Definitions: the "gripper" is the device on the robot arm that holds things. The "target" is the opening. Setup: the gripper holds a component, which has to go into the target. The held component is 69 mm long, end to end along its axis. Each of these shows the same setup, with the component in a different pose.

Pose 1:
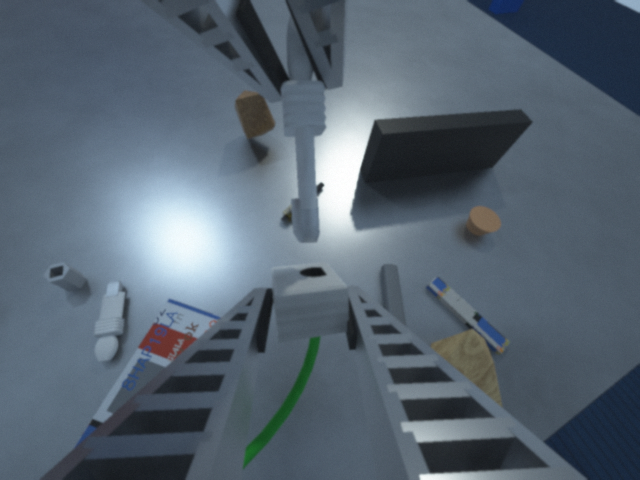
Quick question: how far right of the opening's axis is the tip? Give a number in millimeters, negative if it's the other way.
-1.5
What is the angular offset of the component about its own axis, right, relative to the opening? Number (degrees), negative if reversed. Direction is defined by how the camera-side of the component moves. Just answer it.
-6
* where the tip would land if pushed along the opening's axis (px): (311, 272)

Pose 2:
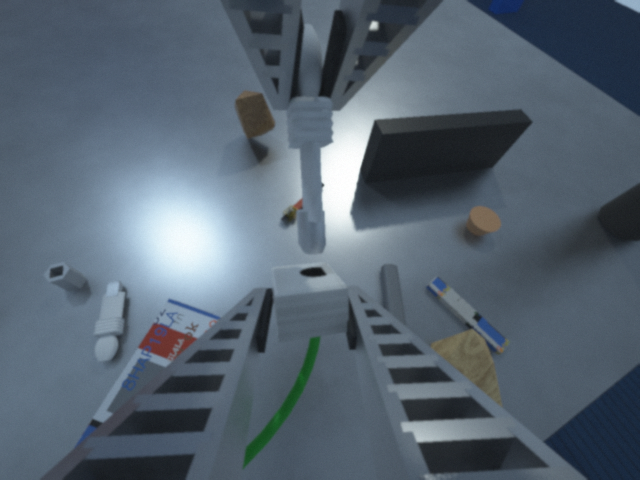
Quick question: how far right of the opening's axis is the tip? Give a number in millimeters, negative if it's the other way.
0.0
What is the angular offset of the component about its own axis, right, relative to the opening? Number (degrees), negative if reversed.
0
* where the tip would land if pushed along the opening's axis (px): (315, 271)

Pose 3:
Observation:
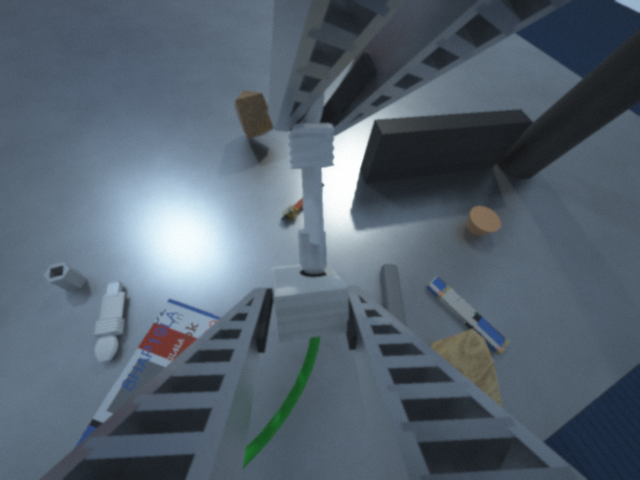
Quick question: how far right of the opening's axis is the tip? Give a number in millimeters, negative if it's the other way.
0.1
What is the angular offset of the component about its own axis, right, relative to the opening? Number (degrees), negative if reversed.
0
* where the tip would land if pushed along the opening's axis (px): (315, 271)

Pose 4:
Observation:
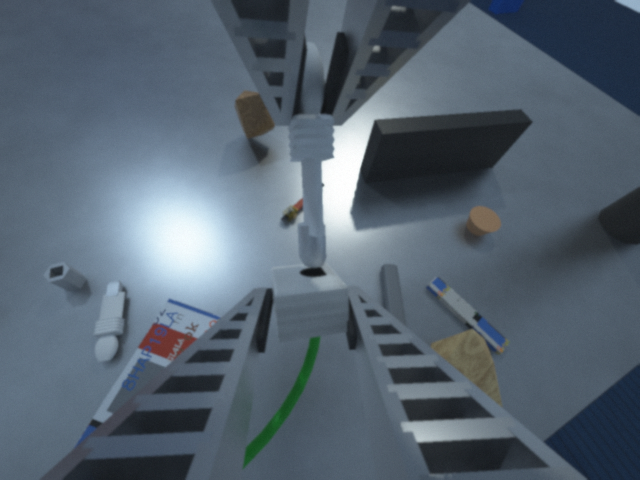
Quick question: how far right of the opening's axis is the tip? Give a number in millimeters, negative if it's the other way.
0.0
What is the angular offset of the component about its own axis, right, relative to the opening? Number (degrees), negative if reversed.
0
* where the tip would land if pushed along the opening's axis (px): (315, 271)

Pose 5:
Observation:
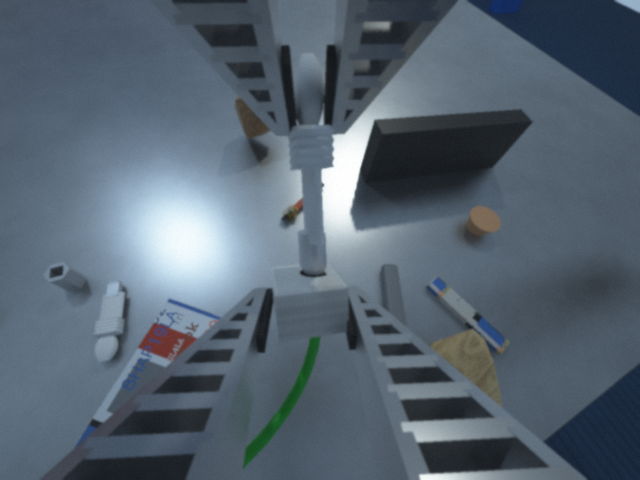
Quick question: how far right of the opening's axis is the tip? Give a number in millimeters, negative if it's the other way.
0.0
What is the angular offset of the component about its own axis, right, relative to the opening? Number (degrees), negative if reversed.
0
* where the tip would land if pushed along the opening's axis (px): (315, 271)

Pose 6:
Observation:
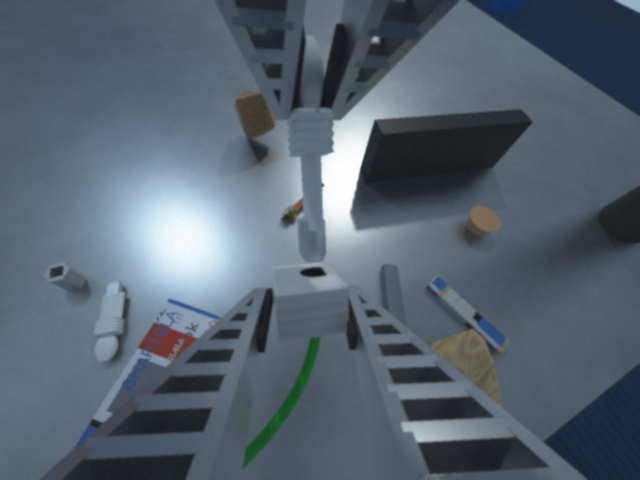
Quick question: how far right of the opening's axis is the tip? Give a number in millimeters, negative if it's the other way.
0.0
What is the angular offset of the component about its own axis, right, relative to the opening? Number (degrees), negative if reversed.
0
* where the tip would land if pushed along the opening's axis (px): (315, 271)

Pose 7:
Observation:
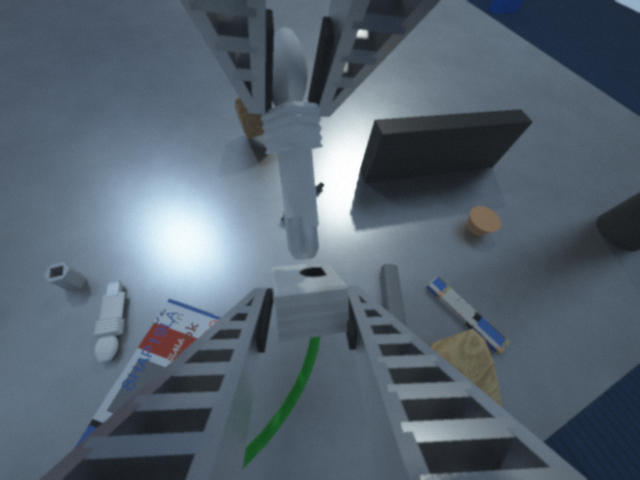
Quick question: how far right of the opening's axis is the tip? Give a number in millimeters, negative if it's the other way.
-3.5
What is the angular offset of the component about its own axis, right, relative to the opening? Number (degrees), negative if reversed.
27
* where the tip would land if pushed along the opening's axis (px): (305, 273)

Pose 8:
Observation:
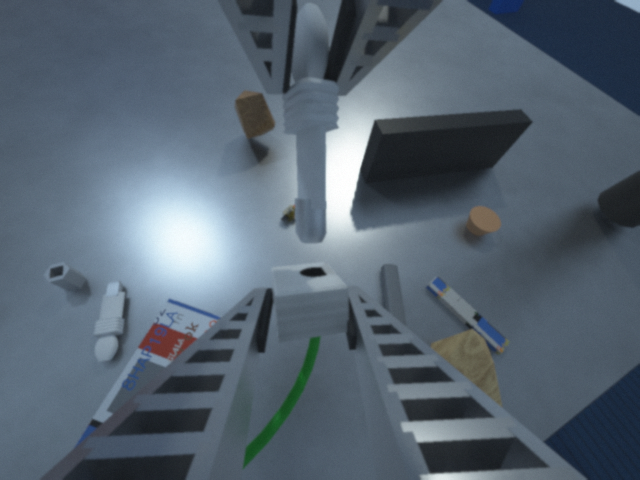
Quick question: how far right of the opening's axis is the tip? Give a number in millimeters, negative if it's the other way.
-0.6
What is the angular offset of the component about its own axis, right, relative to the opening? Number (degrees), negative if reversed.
16
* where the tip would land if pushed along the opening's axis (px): (313, 273)
